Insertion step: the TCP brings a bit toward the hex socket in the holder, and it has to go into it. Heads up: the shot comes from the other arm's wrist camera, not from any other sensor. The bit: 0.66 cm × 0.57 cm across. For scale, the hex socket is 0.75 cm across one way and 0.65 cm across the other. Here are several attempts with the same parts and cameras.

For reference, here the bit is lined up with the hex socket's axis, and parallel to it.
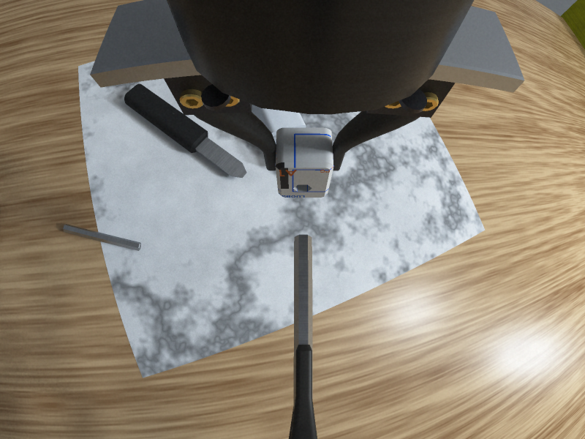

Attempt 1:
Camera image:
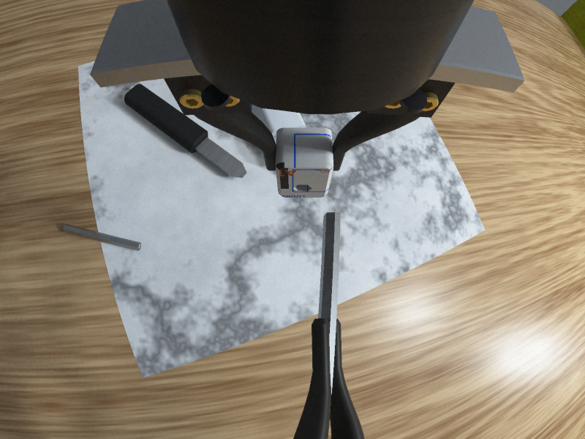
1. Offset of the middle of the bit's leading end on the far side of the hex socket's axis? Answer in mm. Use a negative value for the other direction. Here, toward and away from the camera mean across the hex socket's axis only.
1.8
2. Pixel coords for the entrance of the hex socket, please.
(302, 188)

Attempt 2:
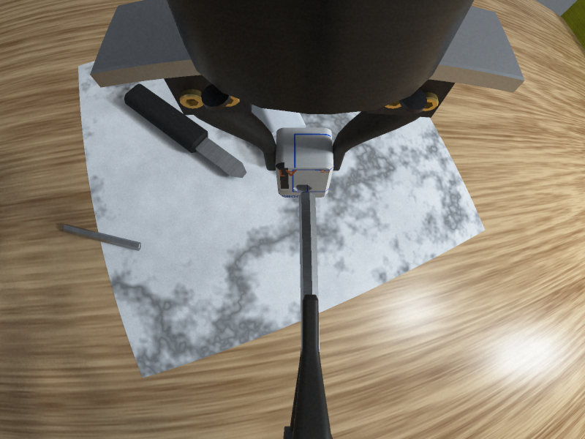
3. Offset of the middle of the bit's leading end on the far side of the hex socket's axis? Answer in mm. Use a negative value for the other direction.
1.2
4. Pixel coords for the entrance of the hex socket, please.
(302, 188)

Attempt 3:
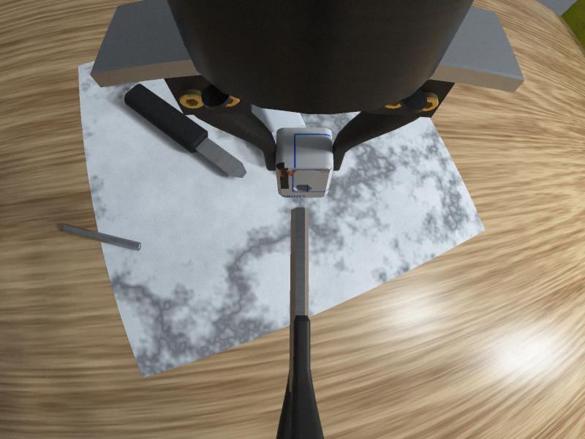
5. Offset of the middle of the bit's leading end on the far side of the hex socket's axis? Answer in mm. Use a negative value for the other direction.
-1.8
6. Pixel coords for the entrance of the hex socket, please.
(302, 188)

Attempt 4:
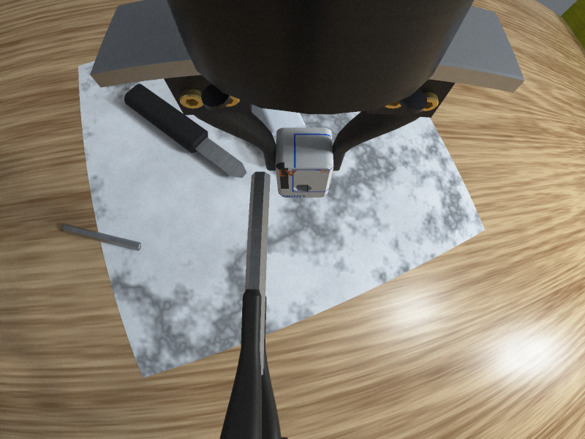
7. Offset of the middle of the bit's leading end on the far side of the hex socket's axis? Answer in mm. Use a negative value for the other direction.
-16.1
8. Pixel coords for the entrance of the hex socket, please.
(302, 188)
